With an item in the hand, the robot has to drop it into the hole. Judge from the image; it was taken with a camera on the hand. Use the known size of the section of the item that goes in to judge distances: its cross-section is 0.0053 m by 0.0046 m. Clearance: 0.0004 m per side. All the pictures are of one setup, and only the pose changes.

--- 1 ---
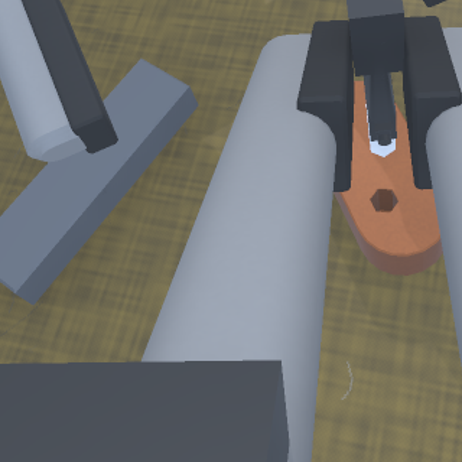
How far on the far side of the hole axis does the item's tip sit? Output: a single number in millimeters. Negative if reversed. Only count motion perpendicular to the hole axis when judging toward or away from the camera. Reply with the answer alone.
-1.3
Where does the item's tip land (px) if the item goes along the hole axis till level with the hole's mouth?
x=387, y=205

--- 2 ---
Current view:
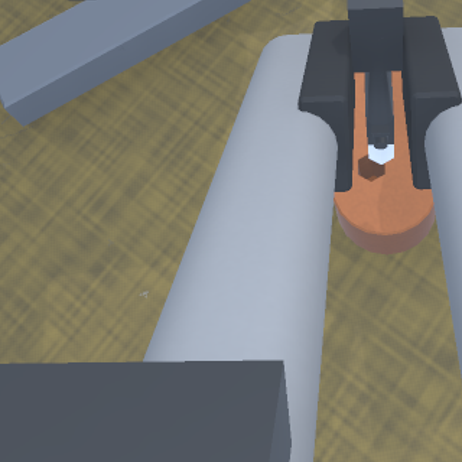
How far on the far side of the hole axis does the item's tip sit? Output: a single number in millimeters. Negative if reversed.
-2.2
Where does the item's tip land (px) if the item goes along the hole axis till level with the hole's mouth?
x=383, y=175

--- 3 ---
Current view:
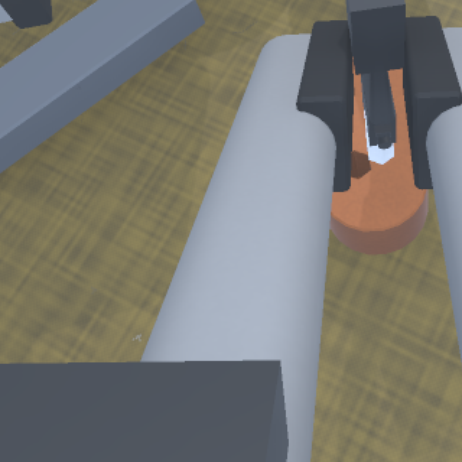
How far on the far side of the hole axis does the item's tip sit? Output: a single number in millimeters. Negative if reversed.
-1.4
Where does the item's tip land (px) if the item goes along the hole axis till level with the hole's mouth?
x=382, y=167

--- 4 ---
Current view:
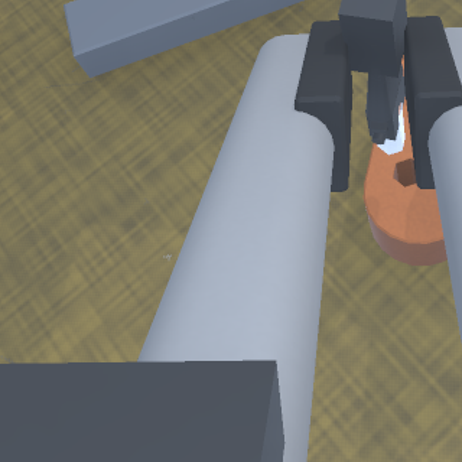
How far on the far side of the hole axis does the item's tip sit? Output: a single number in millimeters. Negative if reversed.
2.1
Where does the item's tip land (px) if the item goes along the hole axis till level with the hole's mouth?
x=394, y=164

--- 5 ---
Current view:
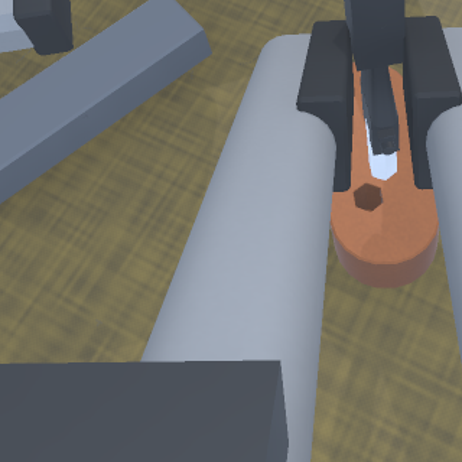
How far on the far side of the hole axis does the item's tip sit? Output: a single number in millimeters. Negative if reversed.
0.7
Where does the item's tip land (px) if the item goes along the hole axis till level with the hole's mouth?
x=384, y=193

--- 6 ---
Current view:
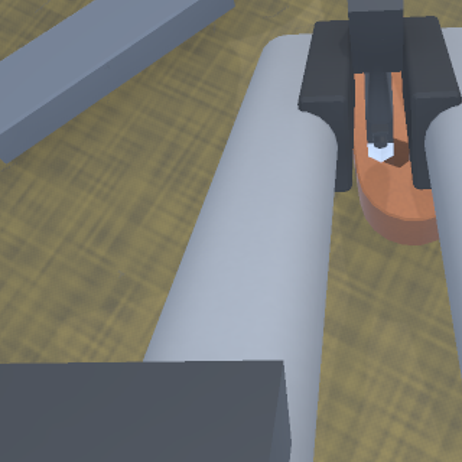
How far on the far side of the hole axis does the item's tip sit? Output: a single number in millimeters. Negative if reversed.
-1.2
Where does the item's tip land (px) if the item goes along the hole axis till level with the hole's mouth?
x=380, y=158

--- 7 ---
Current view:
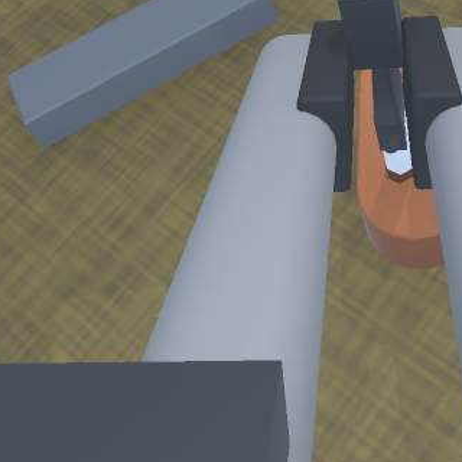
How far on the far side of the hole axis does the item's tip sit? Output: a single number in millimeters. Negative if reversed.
0.0
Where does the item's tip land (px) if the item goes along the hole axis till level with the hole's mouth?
x=400, y=168

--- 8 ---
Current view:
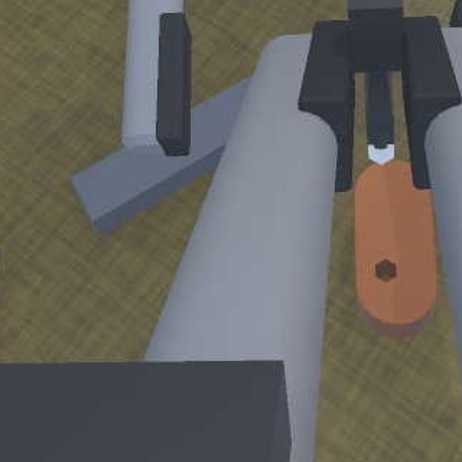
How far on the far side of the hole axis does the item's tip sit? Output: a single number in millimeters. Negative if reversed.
0.0
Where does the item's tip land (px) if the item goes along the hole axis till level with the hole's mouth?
x=385, y=270
